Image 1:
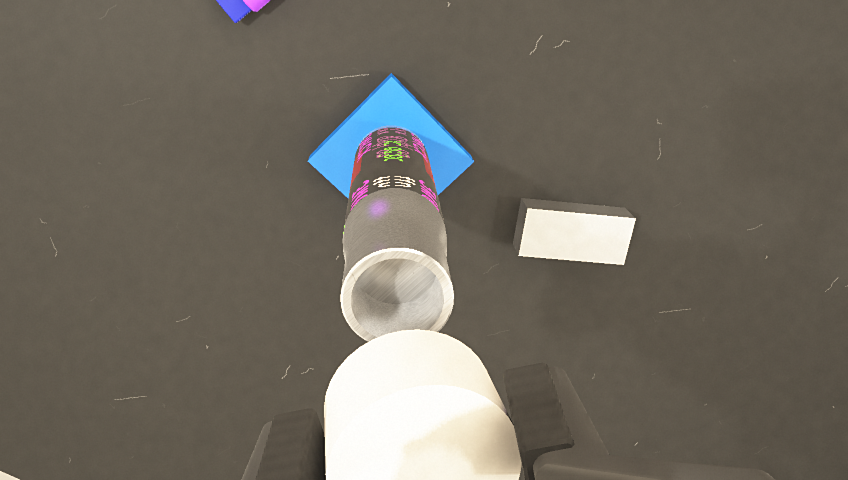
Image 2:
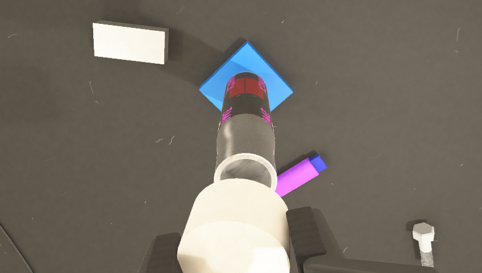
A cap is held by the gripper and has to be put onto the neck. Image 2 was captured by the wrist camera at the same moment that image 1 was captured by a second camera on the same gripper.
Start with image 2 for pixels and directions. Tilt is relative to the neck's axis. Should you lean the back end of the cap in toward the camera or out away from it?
toward
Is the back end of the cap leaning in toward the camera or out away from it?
away
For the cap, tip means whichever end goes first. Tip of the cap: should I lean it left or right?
Left.
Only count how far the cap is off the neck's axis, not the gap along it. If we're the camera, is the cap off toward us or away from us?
toward us
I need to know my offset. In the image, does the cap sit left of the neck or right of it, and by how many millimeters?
Left of it, 1.6 mm
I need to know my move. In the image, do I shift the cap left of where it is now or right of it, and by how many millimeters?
Right of it, 1.6 mm
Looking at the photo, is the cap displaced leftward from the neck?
Yes
